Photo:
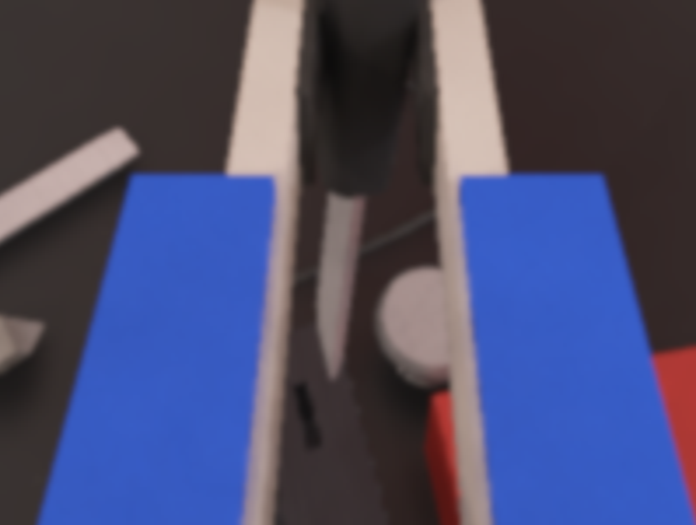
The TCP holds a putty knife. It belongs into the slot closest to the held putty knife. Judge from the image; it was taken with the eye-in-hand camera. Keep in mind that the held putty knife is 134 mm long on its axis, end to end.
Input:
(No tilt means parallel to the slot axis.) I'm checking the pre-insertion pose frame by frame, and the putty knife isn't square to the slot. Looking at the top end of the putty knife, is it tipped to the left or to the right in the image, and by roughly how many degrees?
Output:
To the right, about 3°
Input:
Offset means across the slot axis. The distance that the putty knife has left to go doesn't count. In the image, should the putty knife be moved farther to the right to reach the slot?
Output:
No
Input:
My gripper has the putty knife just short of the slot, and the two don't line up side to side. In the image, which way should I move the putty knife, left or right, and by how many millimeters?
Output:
Left, 4.3 mm
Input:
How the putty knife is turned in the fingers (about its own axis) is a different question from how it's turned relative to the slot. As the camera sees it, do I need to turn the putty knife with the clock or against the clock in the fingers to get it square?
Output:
with
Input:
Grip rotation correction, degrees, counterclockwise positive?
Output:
-16°
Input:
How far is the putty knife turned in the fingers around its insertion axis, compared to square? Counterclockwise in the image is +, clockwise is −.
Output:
16°
